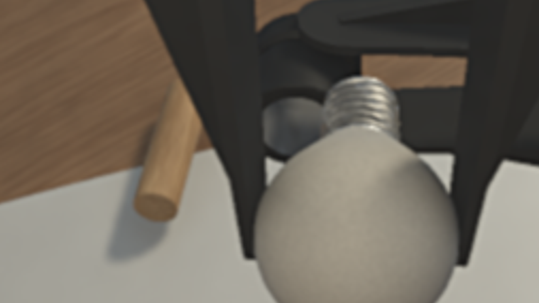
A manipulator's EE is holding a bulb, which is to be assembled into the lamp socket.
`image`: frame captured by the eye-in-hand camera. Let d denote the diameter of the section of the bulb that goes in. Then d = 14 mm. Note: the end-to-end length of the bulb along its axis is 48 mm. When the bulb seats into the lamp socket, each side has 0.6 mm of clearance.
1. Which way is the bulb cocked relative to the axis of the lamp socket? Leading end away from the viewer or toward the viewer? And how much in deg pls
0°
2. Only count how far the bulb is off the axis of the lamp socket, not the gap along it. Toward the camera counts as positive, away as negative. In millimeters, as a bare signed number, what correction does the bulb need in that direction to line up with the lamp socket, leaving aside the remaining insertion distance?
-8.5
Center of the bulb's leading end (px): (360,105)
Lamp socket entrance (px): (297,128)
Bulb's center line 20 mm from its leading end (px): (358,181)
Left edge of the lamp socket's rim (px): (258,125)
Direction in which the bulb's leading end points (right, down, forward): [0.03, -0.81, 0.59]
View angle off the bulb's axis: 40°
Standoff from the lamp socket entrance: 1.9 mm
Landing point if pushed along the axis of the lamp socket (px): (361,98)
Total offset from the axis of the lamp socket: 14.4 mm
